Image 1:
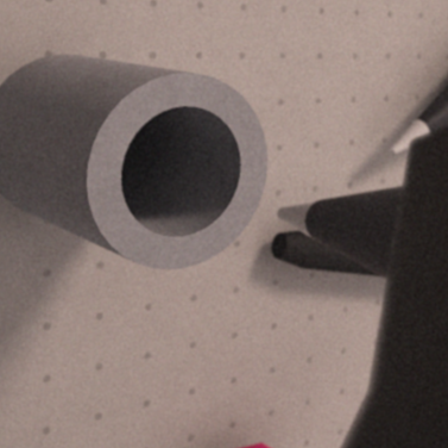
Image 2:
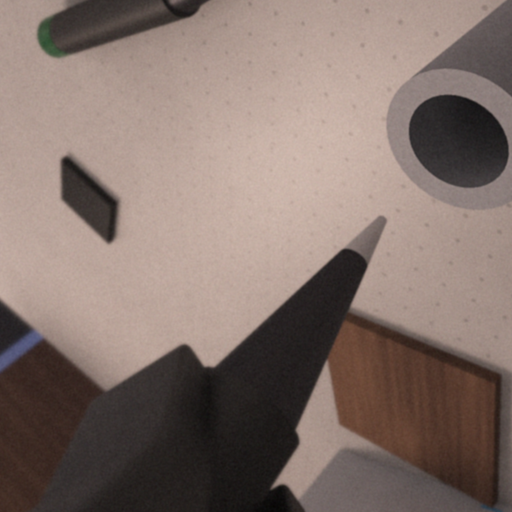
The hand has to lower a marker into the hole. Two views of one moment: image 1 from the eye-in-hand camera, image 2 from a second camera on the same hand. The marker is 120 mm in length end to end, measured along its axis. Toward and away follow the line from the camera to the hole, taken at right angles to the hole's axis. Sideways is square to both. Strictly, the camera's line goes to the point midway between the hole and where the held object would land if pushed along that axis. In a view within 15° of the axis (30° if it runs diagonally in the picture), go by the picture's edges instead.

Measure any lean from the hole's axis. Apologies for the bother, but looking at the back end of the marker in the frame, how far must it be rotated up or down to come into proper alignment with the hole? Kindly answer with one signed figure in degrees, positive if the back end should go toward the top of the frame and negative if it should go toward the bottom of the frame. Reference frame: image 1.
-4°

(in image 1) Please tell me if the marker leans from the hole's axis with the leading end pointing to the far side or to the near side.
far side

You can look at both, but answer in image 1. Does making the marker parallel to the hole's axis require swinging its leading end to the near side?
yes

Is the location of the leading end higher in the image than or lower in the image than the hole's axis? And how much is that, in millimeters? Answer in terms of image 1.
lower, 1.4 mm

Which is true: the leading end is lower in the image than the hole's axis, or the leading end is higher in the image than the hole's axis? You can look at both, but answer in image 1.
lower

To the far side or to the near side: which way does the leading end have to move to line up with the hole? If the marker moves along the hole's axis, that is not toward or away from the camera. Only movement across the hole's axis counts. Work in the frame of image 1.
far side

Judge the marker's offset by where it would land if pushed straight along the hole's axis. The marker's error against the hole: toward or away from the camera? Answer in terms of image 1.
Toward
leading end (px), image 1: (282, 213)
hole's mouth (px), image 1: (183, 171)
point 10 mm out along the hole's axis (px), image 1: (221, 182)
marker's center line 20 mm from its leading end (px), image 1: (374, 228)
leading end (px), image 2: (382, 219)
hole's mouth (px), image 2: (456, 142)
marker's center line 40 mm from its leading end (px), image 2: (237, 421)
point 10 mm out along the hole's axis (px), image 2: (427, 170)
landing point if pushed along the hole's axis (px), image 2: (463, 140)
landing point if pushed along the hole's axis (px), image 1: (176, 179)
